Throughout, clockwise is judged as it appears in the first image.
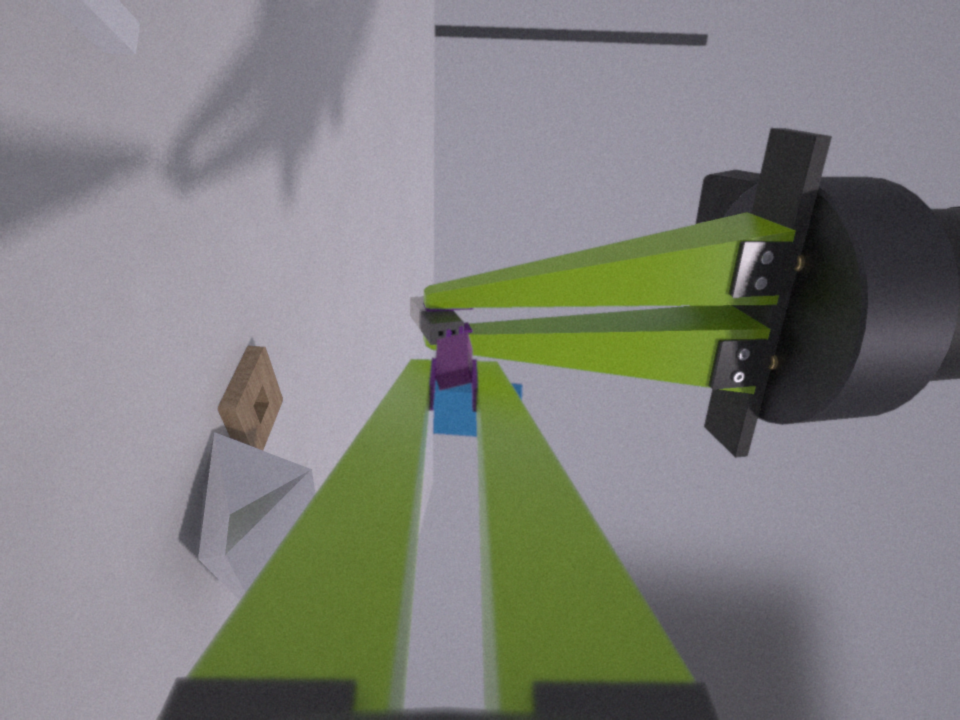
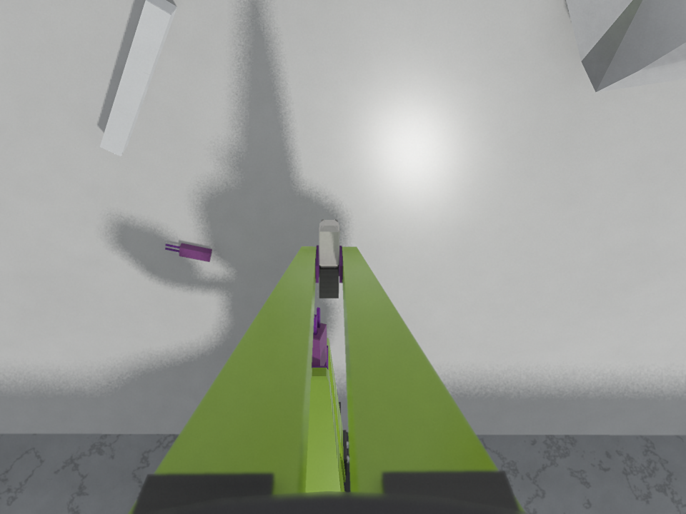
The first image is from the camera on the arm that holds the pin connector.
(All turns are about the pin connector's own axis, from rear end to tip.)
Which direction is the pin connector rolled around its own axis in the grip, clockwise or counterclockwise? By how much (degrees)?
counterclockwise, 16.9 degrees
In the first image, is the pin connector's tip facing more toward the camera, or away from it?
away
